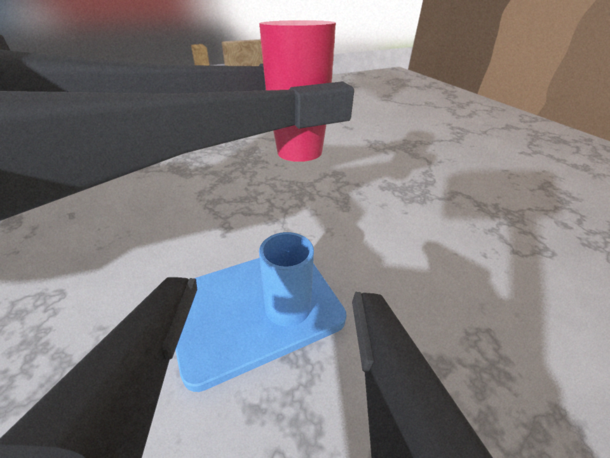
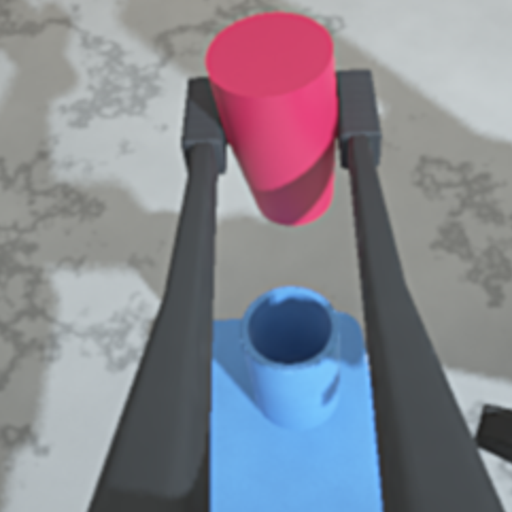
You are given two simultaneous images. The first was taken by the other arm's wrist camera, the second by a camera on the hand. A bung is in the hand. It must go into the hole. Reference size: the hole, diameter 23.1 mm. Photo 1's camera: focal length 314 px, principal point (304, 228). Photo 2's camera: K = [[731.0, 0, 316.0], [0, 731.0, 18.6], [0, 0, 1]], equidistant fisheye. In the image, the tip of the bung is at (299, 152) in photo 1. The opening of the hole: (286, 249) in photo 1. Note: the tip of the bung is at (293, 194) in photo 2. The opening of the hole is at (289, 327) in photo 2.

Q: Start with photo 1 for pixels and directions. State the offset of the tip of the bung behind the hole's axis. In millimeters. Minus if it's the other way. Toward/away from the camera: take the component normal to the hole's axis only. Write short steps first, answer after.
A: Photo 1: lower end at (299, 152), hole at (286, 249)
Photo 2: lower end at (293, 194), hole at (289, 327)
Let g be the gap along the axis, d the offset away from photo 1's camera, and s the offset to the right in photo 1
s ≈ 6.1 mm
In photo 1 it looks 37.3 mm out along the axis: 0.72 g + 0.69 d - 0.02 s = 37.3
In photo 2 it looks 4.1 mm across the axis (right is positive): -0.9 d + 0.43 s = 4.1
Solving: g = 53.5 mm, d = -1.6 mm
=> -1.6
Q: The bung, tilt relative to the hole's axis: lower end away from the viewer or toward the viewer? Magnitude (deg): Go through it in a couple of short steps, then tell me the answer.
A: Lower end at (299, 152)
30 mm back along its center line: (298, 65)
If it were straight, that would be at (300, 66)
The difference has a component of 1.4 px away from the viewer
At about 0.76 px/mm, that's 1.4 / 0.76 = 1.8 mm
Its top leans asin(1.8 / 30) = 3° that way, so its lower end points toward the viewer
=> 3° toward
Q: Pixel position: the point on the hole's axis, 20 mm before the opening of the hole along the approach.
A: (285, 217)
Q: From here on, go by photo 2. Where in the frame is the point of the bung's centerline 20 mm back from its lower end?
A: (283, 133)
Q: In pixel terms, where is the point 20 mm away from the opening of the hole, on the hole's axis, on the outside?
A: (285, 291)
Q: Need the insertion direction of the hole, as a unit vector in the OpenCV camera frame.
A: [0.02, 0.79, 0.62]
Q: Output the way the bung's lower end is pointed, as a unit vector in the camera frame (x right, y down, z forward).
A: [0.09, 0.78, 0.62]
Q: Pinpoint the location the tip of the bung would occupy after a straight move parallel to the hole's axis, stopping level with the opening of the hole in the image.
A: (302, 311)
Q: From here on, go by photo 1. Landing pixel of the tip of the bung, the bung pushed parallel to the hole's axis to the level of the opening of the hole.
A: (298, 251)
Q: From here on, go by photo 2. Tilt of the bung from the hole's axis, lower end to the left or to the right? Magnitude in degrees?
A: 4° right
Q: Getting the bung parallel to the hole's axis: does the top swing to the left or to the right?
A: Right
